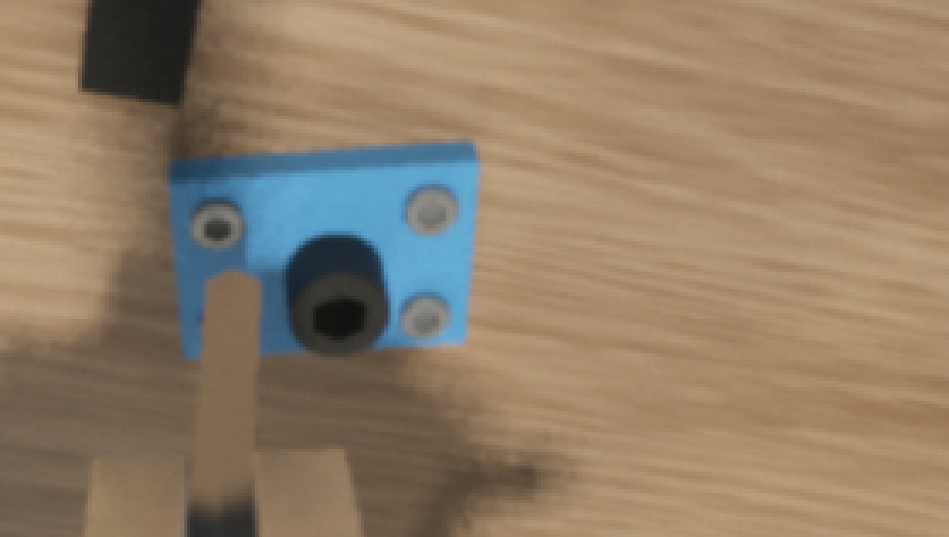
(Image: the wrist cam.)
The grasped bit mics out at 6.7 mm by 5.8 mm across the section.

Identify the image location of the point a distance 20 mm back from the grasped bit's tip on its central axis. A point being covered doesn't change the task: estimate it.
(227, 419)

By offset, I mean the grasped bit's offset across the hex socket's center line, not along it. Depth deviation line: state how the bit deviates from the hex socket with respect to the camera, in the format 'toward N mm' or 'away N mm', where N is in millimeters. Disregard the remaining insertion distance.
toward 12.4 mm

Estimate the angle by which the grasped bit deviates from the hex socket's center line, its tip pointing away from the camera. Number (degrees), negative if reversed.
-4

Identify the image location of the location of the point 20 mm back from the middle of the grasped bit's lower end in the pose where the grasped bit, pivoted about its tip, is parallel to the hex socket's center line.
(239, 408)

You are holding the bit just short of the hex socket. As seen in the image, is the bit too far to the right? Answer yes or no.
No

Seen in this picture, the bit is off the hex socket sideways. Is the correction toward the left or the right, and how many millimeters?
Toward the right, 11.6 mm

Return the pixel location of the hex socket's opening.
(339, 318)

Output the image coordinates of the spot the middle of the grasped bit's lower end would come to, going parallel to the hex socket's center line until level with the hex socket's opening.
(231, 242)

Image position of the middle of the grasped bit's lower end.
(233, 290)

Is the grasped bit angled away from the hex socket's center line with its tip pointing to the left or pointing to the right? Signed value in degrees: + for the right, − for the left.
4

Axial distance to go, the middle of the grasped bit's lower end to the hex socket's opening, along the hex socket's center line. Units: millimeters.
9.3 mm
